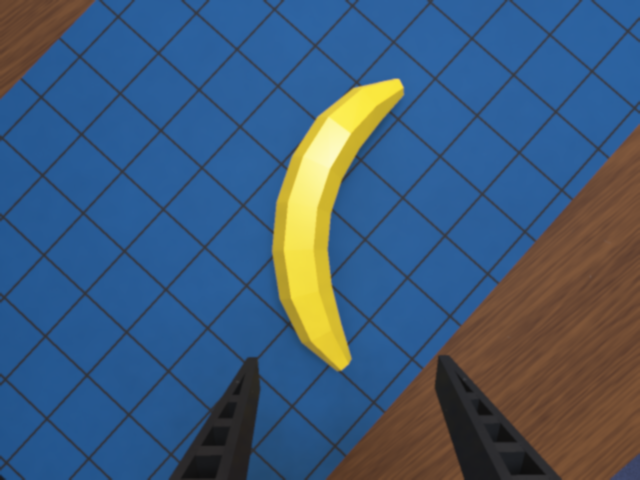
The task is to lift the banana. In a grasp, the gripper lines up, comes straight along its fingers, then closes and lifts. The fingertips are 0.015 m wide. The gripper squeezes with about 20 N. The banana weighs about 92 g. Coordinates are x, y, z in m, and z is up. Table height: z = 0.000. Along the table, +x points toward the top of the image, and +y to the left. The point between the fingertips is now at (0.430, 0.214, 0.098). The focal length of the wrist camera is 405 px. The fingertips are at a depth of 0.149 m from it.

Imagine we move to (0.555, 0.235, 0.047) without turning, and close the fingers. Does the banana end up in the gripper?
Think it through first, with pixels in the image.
Open fingertips: (233, 94) and (362, 93)
Their height above the table: 0.047 m
Way in: clear.
Between the pads: nothing. They close 0.021 m short of it.
Answer: No
